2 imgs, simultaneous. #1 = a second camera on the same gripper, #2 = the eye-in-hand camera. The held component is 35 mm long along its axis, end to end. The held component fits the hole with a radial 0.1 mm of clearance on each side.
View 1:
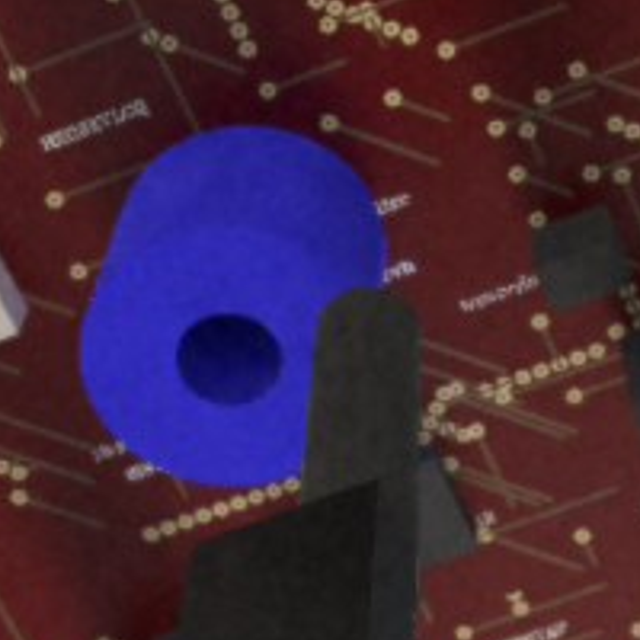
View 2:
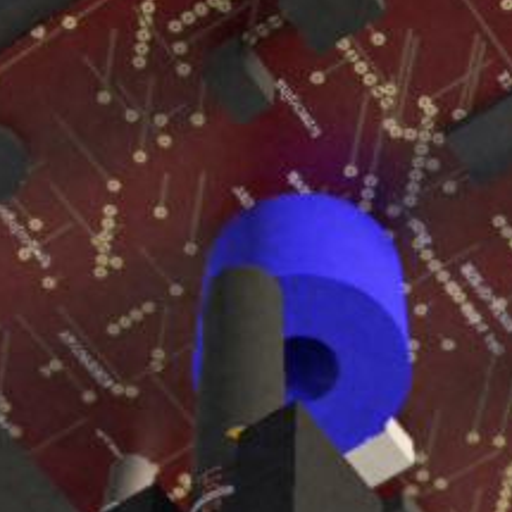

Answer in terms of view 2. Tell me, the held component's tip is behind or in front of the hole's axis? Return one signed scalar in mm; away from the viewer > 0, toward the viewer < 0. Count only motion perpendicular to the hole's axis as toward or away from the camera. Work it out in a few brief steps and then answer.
View 2: tip at (243, 298), hole at (300, 369)
View 1: tip at (367, 331), hole at (229, 359)
Let g be the gap along the axis, d the offset away from view 2's camera, and s the offset to the right in view 2
s ≈ -5.2 mm
In view 2 it looks -5.6 mm out along the axis: 0.57 g + 0.82 d + 0.03 s = -5.6
In view 1 it looks 8.0 mm across the axis (right is positive): -1.0 d - 0.06 s = 8.0
Solving: g = 1.5 mm, d = -7.7 mm
Final answer: -7.7
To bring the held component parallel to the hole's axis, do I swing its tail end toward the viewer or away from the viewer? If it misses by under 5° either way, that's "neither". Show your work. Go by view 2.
Tip at (243, 298)
10 mm back along its center line: (241, 366)
If it were straight, that would be at (236, 368)
The difference has a component of 2.3 px toward the viewer
At about 11.16 px/mm, that's 2.3 / 11.16 = 0.2 mm
Its tail end leans asin(0.2 / 10) = 1° that way, so its tip points away from the viewer
Final answer: neither
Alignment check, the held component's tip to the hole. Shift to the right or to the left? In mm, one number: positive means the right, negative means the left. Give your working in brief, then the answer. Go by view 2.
Tip at (243, 298), hole at (300, 369)
Gap along the axis ≈ 1.6 mm
Pushed straight in, it lands at (243, 288)
Its miss has a component of 61.0 px to the left
Scale that way ≈ 11.77 px/mm
Offset = 61.0 / 11.77 = 5.2 mm
Final answer: +5.2
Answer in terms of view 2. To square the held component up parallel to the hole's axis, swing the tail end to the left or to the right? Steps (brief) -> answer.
Tip at (243, 298)
10 mm back along its center line: (241, 366)
If it were straight, that would be at (236, 368)
The difference has a component of 4.5 px to the right
At about 13.08 px/mm, that's 4.5 / 13.08 = 0.3 mm
Its tail end leans asin(0.3 / 10) = 2° that way, so its tip points to the left
Final answer: Left
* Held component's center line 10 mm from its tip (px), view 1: (362, 431)
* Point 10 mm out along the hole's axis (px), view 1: (210, 453)
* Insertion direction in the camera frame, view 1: [0.00, -0.33, 0.94]
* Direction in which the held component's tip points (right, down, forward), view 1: [-0.01, -0.37, 0.93]
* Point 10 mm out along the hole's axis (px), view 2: (299, 443)
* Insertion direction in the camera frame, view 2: [0.00, -0.33, 0.94]
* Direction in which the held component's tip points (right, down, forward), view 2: [-0.04, -0.31, 0.95]
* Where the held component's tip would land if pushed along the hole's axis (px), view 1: (368, 318)
